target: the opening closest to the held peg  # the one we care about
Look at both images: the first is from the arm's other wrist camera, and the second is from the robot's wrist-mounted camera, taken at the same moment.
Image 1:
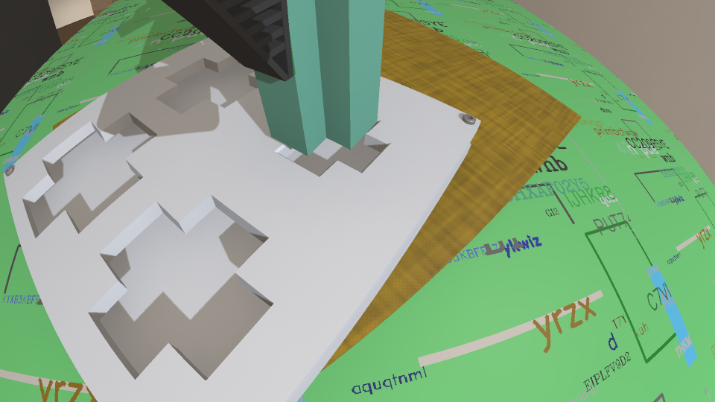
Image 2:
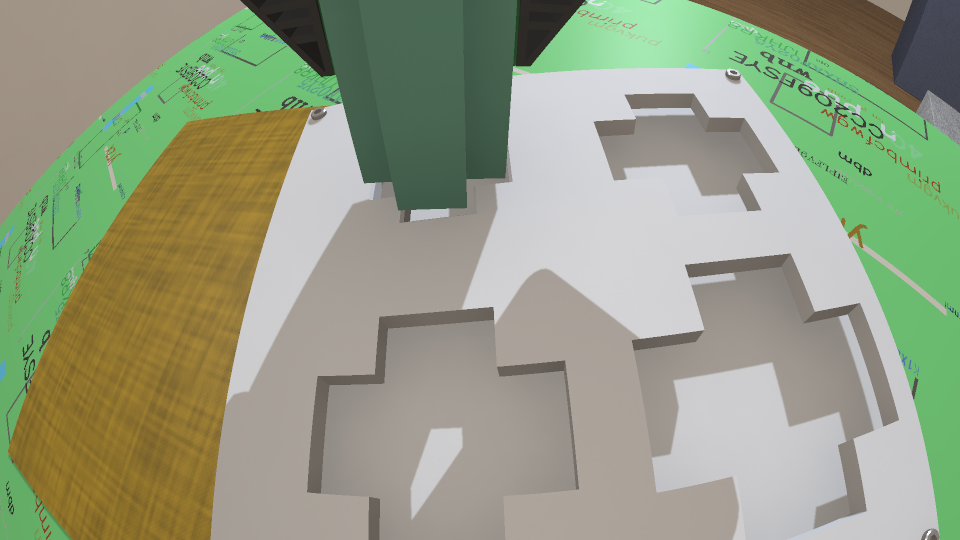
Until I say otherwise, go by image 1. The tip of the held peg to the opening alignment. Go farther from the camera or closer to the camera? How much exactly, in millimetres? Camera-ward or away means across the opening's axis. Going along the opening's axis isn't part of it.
closer, 2.7 mm

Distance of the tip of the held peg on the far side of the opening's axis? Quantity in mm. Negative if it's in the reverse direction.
2.7

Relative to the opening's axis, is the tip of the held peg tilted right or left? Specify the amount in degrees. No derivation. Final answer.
right, 5°

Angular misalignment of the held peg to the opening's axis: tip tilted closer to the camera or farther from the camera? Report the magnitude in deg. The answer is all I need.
farther, 6°

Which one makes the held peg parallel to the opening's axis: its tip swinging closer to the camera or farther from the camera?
closer
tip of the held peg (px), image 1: [322, 115]
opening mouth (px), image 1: [331, 133]
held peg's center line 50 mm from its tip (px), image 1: [311, 1]
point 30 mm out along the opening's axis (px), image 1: [334, 71]
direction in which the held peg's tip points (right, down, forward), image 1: [0.00, 0.53, 0.85]
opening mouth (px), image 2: [439, 165]
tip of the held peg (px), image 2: [434, 158]
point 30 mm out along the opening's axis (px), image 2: [418, 88]
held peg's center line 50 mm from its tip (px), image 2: [421, 4]
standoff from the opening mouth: 7.6 mm
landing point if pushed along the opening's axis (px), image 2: [439, 175]
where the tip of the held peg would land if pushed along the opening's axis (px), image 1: [321, 129]
